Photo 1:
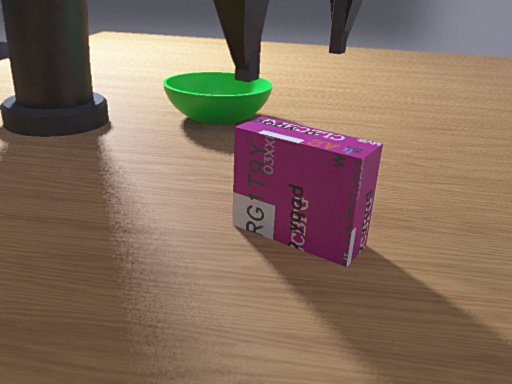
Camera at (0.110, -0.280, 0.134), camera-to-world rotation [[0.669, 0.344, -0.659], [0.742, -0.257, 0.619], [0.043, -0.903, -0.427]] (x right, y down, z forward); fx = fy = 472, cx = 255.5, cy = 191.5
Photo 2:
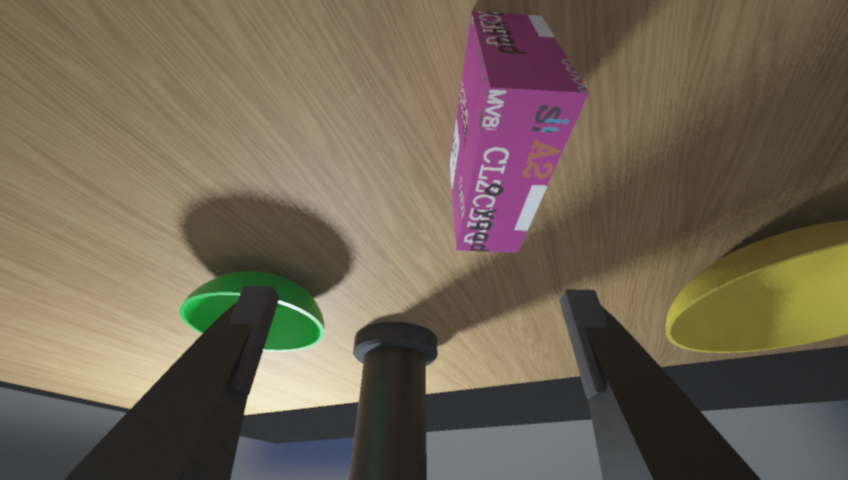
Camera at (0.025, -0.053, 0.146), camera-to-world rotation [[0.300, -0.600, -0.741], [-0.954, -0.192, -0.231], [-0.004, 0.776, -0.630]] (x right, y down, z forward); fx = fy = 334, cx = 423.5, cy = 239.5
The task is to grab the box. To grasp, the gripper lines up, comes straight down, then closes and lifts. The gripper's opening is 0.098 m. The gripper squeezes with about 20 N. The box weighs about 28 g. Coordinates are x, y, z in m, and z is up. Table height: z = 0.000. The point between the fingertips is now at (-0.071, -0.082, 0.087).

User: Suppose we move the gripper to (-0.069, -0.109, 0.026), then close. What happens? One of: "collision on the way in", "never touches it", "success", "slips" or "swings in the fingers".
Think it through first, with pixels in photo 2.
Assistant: Open fingertips: (375, 183) and (581, 186)
Their height above the table: 0.026 m
Way in: clear.
The fingers overlap it by 0.033 m from their tips.
Width at the pads: 0.026 m
Once gripped, the pads press on it head-on.
Weight: about 28 g
Center of mass: (496, 140), 0.027 m horizontally from the middle of where it's gripped
The pads can hold that.
Answer: success

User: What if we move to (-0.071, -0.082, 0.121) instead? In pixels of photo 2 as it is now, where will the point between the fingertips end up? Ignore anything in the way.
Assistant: (418, 396)

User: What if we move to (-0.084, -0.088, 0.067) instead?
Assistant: (425, 266)

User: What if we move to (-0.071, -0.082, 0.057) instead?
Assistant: (420, 227)

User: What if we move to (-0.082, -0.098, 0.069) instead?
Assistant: (450, 273)
